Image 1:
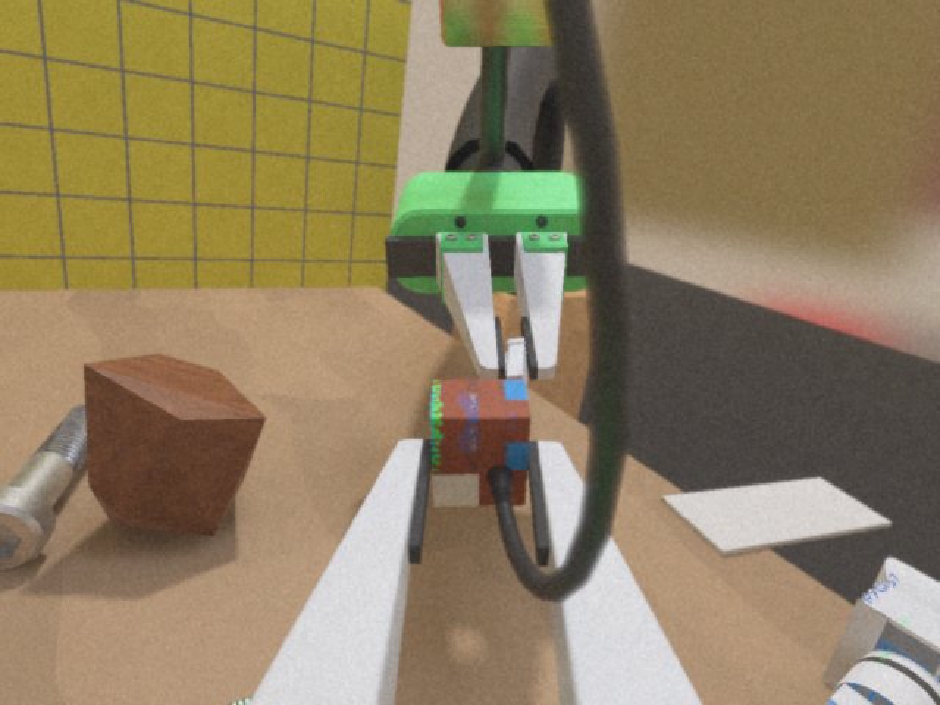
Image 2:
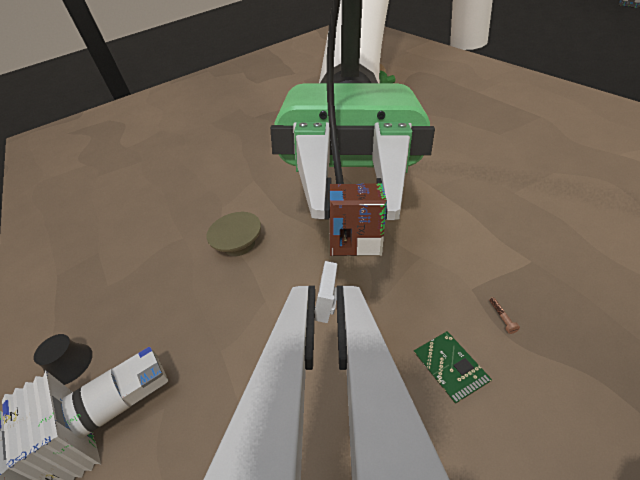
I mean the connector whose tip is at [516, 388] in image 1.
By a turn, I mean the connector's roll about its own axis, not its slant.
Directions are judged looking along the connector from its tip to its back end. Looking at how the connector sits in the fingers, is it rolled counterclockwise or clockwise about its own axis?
Counterclockwise
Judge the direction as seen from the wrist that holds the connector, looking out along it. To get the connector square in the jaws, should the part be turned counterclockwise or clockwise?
Counterclockwise
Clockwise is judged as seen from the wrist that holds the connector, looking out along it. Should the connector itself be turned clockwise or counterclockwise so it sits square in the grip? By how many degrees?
Counterclockwise, 10°
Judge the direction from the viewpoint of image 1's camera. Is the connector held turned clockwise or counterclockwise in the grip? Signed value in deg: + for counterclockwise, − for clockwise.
+10
